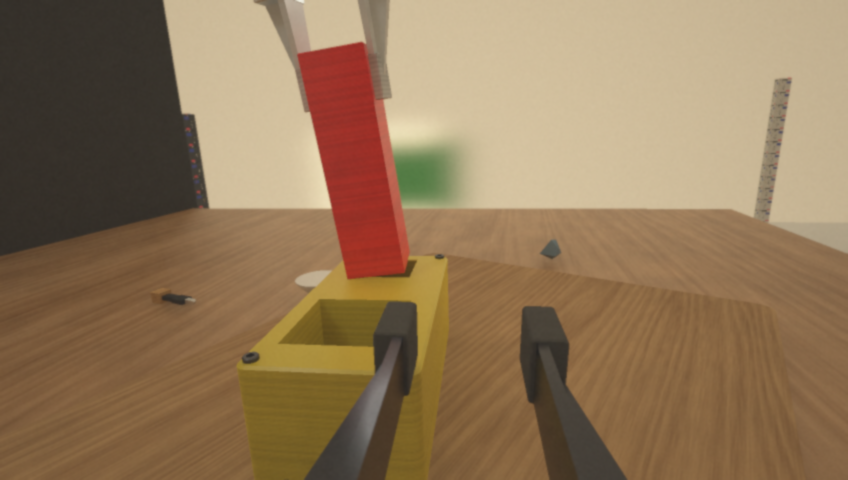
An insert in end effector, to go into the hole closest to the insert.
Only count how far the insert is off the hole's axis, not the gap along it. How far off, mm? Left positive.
4 mm
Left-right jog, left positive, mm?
-4 mm
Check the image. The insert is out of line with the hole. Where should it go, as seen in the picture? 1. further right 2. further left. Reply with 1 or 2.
1
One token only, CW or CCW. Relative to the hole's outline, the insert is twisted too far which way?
CCW
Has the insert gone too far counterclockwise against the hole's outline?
Yes
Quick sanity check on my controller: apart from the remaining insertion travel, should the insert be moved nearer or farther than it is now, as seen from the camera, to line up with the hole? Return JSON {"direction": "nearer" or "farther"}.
{"direction": "farther"}
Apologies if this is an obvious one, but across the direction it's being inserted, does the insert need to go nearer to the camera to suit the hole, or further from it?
further
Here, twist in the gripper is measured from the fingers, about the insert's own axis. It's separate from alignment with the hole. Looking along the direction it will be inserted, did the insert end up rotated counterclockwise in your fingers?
Yes
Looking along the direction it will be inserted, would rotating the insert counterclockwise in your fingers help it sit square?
No
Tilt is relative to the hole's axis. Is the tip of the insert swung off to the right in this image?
Yes.
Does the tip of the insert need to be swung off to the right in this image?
No.
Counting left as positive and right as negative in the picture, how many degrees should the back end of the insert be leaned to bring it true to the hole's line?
-7°
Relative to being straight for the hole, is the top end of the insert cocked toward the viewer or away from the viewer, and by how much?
Toward the viewer, 3°
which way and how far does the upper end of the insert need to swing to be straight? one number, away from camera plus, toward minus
+3°
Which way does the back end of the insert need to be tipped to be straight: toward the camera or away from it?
The back end needs to be tipped away from the camera.
